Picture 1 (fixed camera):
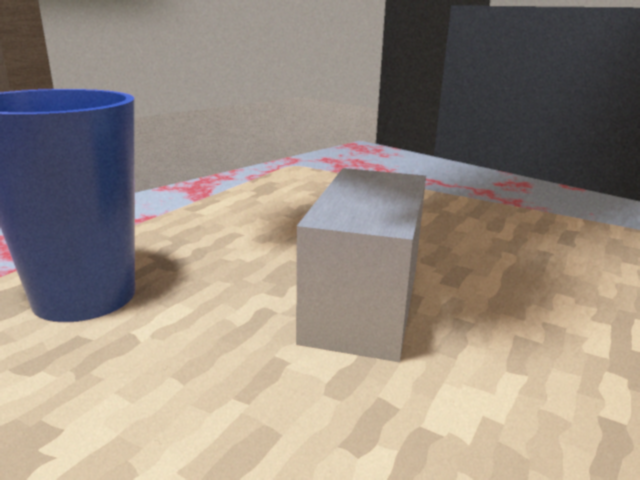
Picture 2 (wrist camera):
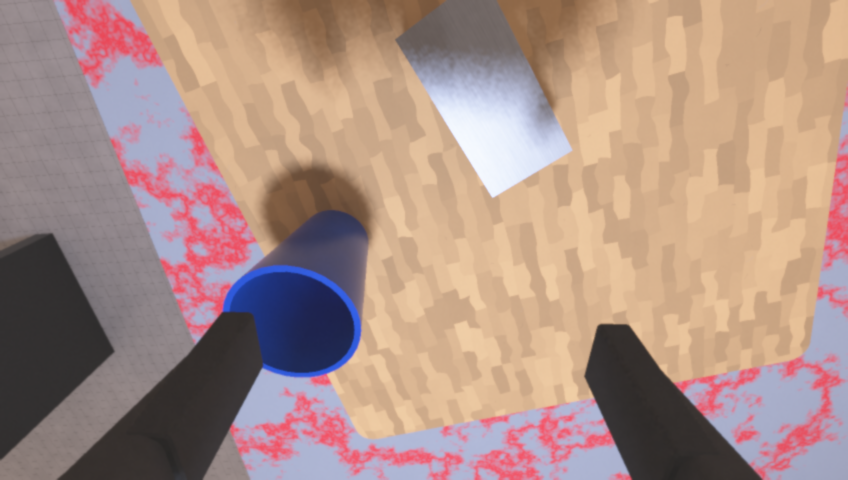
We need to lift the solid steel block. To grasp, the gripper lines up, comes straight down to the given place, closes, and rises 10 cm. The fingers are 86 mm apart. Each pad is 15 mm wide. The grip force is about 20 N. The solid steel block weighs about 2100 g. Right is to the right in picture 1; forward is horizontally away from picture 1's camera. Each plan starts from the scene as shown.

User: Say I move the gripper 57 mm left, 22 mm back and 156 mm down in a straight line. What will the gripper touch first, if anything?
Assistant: The cup

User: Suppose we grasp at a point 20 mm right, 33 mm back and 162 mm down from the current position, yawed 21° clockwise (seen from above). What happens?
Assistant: It slips out as the fingers close.

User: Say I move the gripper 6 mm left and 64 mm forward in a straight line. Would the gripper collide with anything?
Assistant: No.

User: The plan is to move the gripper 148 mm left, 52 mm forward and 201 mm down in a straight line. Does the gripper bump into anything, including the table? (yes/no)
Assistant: yes
